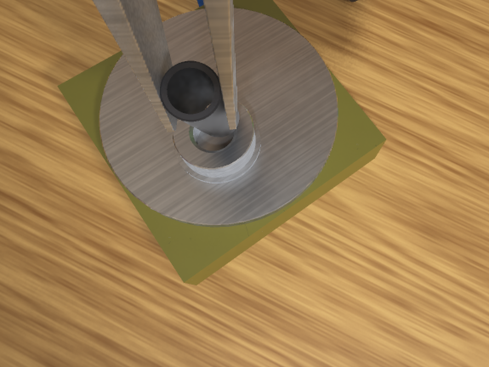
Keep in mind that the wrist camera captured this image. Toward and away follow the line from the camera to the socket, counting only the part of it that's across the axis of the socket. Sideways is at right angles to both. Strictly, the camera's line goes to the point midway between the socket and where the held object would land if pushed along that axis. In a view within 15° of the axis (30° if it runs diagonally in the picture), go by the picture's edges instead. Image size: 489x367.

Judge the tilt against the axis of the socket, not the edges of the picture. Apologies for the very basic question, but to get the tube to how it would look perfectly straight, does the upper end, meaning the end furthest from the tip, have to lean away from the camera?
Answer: Yes
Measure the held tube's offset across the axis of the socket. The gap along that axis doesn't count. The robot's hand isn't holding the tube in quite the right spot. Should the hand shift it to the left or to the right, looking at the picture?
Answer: It should shift it to the left.
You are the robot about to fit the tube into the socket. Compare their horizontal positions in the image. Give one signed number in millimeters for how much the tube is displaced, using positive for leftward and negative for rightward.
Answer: -3.7 mm
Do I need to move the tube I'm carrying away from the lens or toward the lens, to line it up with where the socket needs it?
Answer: I need to move it toward the lens.
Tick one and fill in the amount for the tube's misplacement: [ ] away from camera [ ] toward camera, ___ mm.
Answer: Away from camera, 2.1 mm
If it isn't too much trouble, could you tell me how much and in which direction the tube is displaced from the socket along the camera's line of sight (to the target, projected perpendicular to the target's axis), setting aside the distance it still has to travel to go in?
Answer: 2.1 mm away from the camera
